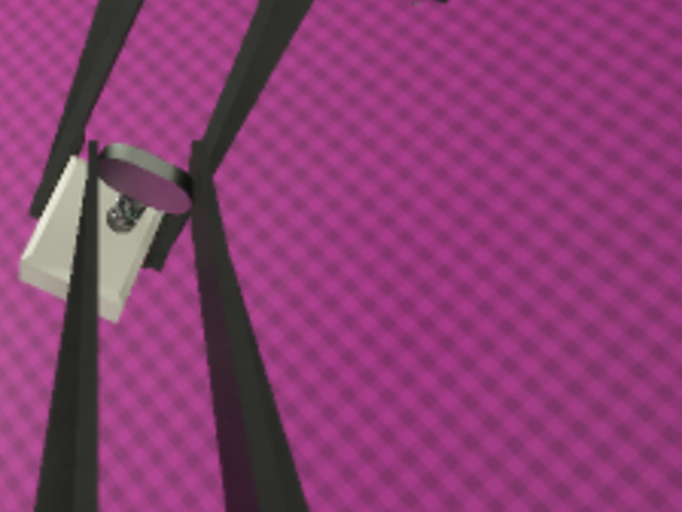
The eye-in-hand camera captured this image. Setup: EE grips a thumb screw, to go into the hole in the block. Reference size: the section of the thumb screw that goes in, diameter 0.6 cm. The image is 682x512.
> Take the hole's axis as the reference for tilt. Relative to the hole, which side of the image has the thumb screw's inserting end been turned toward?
Left

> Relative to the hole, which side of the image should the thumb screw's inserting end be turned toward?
Right

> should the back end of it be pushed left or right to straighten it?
left

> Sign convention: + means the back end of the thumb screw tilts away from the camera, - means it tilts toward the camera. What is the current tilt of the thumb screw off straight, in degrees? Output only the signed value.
+3

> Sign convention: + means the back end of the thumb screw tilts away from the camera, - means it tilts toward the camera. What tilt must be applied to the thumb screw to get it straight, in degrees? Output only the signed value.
-3

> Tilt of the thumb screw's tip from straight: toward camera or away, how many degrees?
Toward, 3°

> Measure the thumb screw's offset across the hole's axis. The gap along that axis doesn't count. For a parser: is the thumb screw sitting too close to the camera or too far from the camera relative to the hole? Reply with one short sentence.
It is too close to the camera.
